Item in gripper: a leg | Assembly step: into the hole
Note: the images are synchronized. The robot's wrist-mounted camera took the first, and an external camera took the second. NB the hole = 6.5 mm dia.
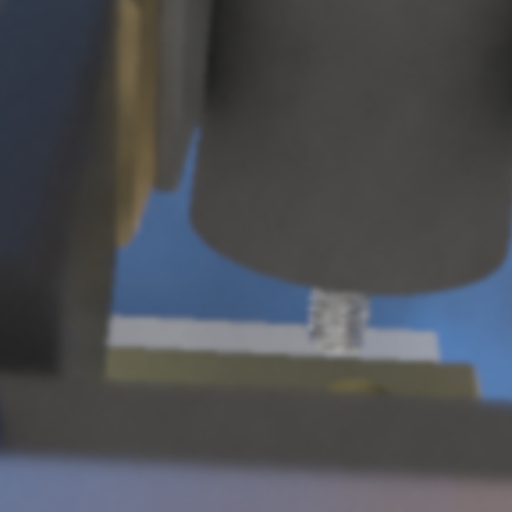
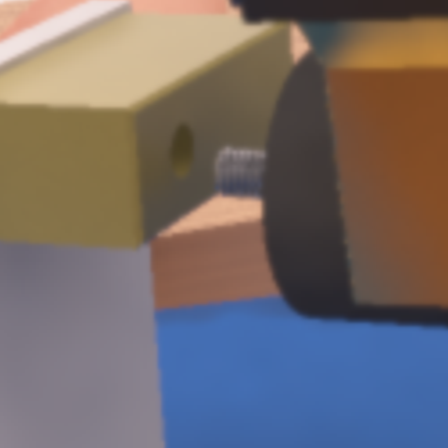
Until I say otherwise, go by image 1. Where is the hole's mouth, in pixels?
[358, 396]
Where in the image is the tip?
[336, 340]
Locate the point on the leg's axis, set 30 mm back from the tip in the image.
[366, 56]
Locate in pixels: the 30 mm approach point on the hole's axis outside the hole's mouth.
[373, 106]
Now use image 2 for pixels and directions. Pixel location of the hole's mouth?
[182, 150]
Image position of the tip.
[225, 172]
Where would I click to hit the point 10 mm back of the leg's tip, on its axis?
[302, 178]
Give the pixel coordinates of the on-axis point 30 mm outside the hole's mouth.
[424, 162]
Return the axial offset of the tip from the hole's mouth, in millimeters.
4.2 mm
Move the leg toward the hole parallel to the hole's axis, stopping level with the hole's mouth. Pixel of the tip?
[192, 171]
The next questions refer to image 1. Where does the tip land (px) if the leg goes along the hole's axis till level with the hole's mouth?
[334, 378]
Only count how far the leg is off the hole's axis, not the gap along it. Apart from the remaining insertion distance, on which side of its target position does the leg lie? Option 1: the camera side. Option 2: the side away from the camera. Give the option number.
2
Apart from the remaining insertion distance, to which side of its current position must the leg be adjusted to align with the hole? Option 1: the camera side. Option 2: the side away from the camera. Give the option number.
1
